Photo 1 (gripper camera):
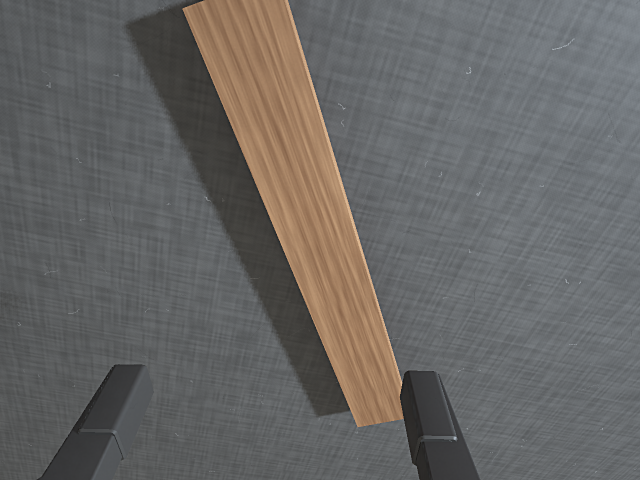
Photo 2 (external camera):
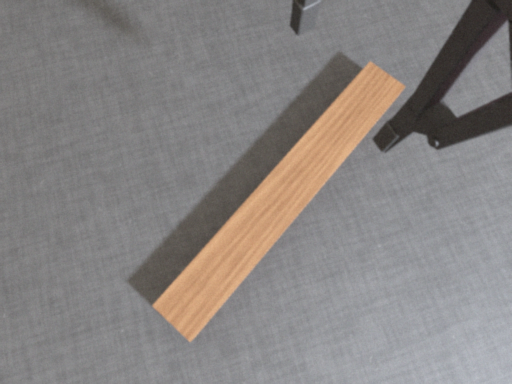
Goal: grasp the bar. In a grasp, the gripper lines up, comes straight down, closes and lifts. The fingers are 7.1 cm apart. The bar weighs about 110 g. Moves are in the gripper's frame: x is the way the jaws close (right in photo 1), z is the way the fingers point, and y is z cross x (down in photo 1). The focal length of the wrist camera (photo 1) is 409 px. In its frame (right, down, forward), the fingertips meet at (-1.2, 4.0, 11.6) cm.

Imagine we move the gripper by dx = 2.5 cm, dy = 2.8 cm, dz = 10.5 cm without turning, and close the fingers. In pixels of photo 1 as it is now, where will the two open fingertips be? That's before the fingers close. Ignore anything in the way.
(277, 256) and (408, 259)

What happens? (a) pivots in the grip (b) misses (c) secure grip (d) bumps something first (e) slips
c
